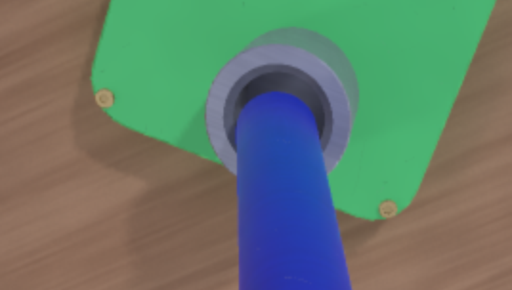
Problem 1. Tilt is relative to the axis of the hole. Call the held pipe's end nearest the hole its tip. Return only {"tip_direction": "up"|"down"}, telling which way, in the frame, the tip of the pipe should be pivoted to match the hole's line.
{"tip_direction": "down"}
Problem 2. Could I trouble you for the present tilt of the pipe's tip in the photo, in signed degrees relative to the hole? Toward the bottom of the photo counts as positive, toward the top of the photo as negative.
-7°
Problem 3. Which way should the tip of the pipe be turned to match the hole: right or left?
Right
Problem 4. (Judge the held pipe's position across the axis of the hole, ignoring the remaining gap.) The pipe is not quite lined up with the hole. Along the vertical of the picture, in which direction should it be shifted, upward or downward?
Upward
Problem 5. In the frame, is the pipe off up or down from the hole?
down
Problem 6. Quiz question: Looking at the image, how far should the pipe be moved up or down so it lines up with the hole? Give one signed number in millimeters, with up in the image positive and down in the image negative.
+2.1 mm
